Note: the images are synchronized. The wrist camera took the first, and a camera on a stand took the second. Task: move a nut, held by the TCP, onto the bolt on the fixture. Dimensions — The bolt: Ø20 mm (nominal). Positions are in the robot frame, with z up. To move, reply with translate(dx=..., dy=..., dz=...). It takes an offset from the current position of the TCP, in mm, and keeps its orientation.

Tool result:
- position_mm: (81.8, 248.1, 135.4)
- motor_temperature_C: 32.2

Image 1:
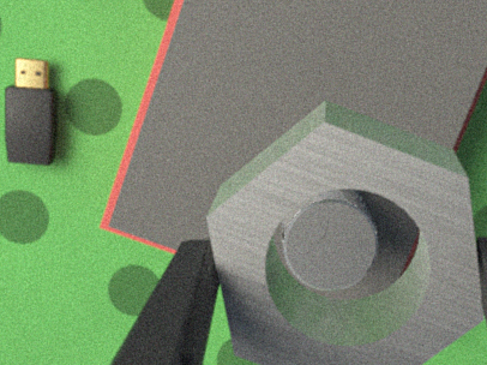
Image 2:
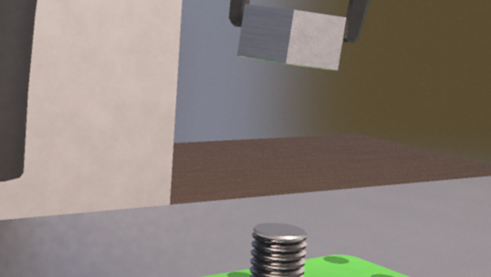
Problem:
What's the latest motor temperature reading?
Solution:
32.2 C
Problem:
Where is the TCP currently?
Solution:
(81.8, 248.1, 135.4)
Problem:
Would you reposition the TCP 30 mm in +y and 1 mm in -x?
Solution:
translate(dx=-1.0, dy=30.0, dz=0.0)
